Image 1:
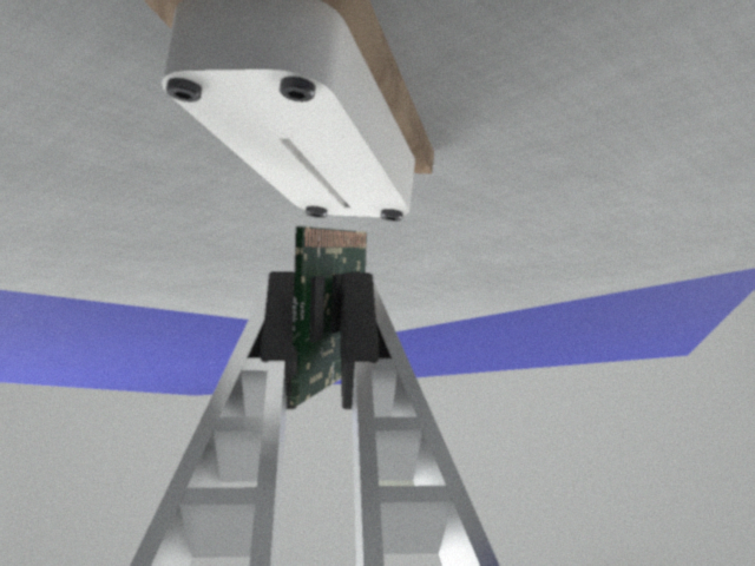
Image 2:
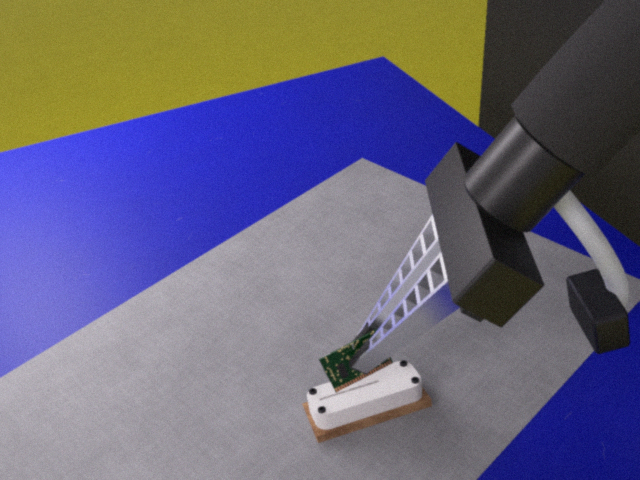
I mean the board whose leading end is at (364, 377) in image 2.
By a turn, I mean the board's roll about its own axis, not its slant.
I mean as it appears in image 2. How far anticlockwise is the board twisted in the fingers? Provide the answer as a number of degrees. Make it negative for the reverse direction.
19
